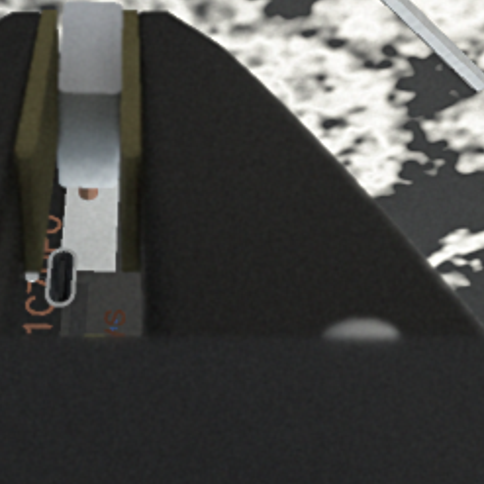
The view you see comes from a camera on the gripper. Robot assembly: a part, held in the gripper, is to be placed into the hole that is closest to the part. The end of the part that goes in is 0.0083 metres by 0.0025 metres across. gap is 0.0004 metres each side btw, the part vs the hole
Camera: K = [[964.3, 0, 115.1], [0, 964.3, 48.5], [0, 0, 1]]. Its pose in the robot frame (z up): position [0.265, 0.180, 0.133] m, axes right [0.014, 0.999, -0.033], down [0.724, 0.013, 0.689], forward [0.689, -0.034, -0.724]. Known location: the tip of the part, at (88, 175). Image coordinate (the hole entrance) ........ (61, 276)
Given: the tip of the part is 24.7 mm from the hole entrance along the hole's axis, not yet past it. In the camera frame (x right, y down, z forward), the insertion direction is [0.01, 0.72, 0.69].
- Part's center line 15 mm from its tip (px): (90, 99)
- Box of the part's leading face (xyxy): [78, 150, 98, 201]
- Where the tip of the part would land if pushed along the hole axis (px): (94, 280)
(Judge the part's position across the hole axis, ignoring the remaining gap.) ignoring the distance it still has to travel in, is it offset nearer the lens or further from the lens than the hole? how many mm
nearer the lens, 1.2 mm
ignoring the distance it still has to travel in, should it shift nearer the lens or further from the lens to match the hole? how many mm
further from the lens, 1.2 mm
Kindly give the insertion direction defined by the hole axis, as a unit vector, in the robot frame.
[1.00, 0.00, 0.00]
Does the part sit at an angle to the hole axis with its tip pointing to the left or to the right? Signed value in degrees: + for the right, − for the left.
-3
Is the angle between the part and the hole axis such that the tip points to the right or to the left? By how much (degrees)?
3° left
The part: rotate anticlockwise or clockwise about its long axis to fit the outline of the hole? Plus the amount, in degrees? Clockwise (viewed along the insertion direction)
1° clockwise
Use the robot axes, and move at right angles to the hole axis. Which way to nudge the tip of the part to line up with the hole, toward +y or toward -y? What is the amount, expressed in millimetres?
4.9 mm -y
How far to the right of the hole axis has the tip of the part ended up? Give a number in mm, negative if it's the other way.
4.8
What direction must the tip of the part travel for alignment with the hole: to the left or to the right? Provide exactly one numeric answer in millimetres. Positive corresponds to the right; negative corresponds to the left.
-4.8
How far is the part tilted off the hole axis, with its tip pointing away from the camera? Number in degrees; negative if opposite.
2
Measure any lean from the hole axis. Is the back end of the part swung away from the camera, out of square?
No
